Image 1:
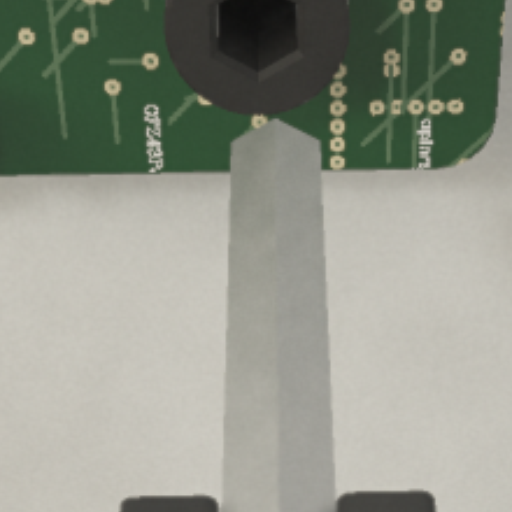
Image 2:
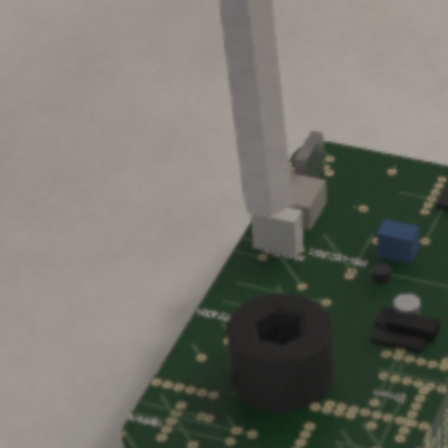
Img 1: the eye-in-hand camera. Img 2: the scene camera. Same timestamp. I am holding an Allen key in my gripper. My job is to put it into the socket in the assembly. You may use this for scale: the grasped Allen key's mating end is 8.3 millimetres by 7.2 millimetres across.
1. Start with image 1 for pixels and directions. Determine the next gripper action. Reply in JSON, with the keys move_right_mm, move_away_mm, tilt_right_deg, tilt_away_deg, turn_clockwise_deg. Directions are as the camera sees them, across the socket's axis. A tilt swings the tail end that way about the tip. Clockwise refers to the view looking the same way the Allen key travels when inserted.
{"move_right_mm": -1.5, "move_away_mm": 0.1, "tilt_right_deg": 0, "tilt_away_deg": -3, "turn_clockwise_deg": 0}
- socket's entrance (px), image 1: (257, 30)
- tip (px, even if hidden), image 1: (276, 160)
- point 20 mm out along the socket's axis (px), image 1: (257, 130)
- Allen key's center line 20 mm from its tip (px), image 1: (277, 303)
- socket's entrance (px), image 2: (279, 325)
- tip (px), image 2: (268, 202)
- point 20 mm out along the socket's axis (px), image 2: (273, 226)
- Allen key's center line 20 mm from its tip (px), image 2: (255, 89)
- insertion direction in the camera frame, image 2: [-0.01, 0.66, 0.75]
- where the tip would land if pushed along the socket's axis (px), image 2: (276, 331)
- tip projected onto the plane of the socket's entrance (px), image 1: (273, 30)
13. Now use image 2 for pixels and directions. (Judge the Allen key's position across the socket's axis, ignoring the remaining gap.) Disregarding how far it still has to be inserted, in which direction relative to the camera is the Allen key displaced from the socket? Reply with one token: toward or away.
toward
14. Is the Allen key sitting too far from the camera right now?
No
